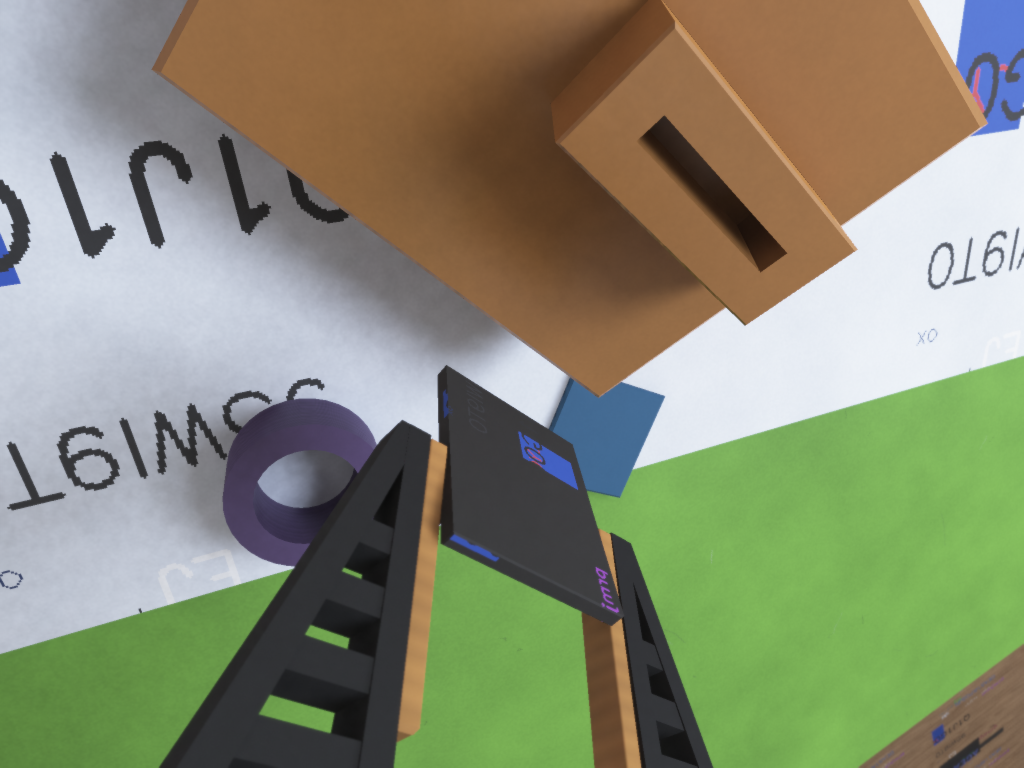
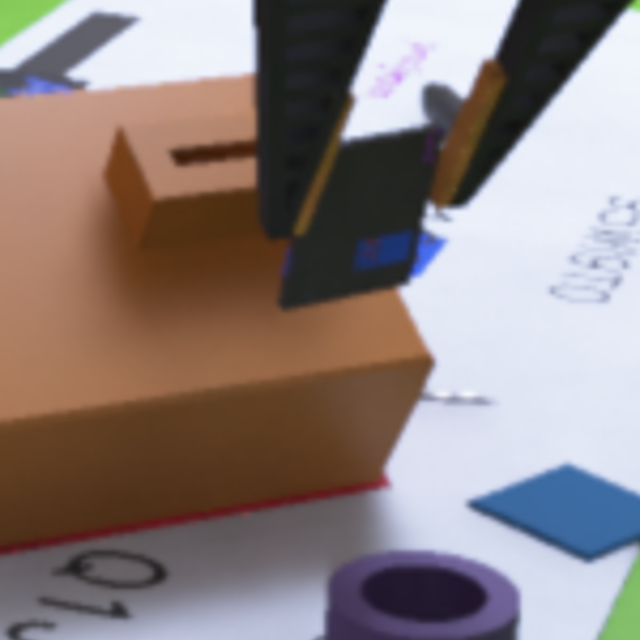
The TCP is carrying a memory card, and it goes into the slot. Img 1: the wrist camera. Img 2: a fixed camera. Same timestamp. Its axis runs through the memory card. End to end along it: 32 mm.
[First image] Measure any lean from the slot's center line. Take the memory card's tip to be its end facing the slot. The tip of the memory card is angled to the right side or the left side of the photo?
It is angled to the left side.
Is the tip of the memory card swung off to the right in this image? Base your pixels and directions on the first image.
No.
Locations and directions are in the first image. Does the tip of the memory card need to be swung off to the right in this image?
Yes.
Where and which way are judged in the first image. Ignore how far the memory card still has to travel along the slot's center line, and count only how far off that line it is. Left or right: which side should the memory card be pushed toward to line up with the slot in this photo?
right
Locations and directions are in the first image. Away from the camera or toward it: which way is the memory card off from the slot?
away
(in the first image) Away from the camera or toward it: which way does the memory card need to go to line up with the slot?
toward
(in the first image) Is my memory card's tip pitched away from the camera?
Yes.
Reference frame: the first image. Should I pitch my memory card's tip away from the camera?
No.
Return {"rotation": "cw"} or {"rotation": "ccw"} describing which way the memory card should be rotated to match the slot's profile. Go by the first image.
{"rotation": "cw"}
